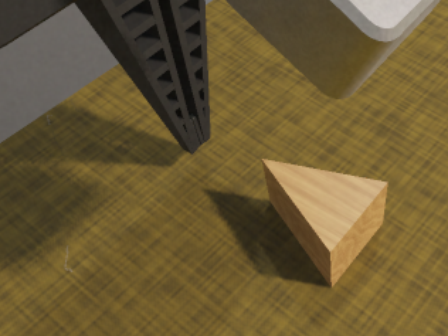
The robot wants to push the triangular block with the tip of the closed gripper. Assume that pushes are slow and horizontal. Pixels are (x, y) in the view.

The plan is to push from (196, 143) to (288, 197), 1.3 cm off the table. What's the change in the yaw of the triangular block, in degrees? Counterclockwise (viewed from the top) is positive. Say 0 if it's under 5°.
0
